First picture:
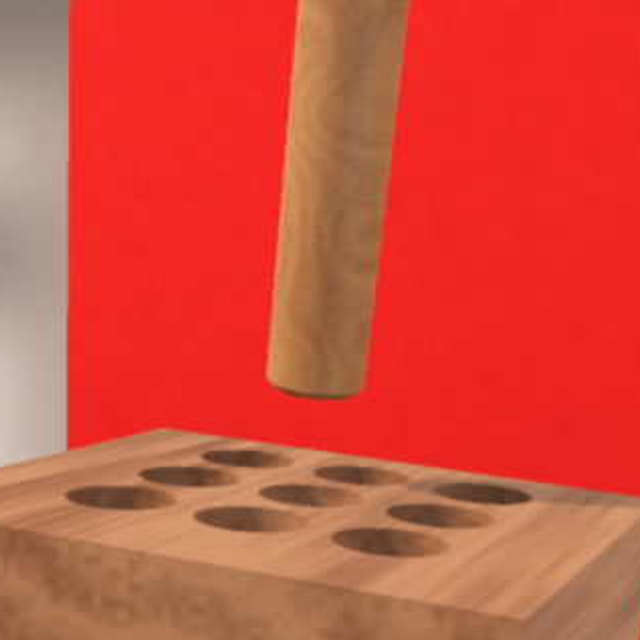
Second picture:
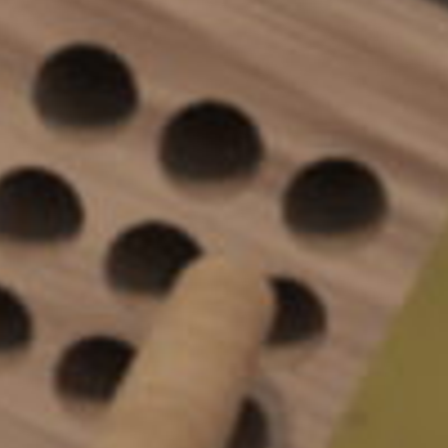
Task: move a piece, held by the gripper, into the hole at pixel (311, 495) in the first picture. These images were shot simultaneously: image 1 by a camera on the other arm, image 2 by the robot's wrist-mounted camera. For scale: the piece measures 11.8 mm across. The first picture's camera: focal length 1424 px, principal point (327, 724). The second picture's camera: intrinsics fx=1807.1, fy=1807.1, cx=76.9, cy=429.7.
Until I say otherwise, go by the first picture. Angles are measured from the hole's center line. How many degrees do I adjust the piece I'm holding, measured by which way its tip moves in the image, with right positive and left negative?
2°
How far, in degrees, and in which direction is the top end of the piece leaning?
2° to the right
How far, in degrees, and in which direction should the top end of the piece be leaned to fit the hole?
2° to the left
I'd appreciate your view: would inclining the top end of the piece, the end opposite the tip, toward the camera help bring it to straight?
No
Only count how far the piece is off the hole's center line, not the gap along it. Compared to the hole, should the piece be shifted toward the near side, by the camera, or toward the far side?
Toward the near side, 8.9 mm.
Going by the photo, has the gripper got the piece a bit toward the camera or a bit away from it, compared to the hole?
A bit away from the camera, 8.9 mm.
